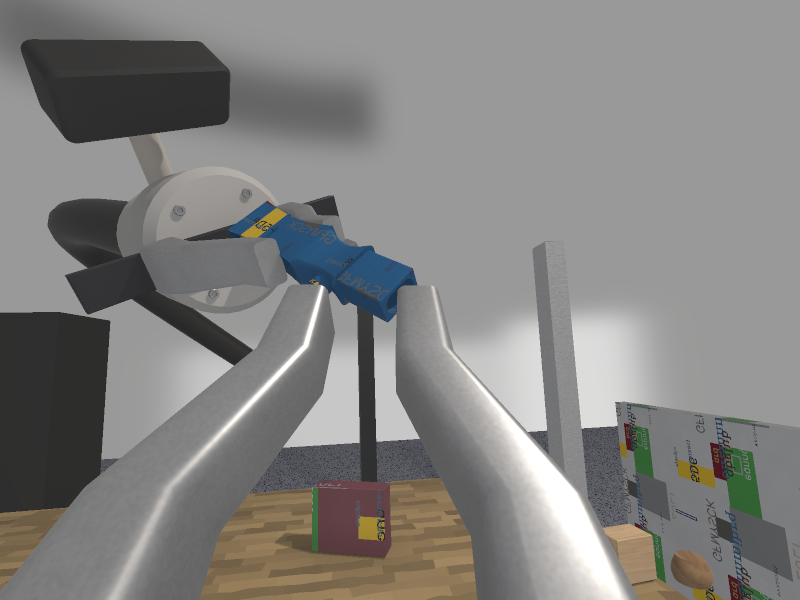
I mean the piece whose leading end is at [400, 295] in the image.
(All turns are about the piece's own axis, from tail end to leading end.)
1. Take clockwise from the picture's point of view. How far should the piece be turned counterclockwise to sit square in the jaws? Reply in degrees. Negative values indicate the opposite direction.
-19.5
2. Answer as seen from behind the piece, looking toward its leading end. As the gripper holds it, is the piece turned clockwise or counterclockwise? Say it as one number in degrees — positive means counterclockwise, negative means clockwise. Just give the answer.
-19.5
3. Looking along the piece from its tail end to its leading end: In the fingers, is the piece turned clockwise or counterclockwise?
Clockwise
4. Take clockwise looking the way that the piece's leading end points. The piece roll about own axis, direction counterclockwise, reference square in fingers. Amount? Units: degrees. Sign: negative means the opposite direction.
-19.5
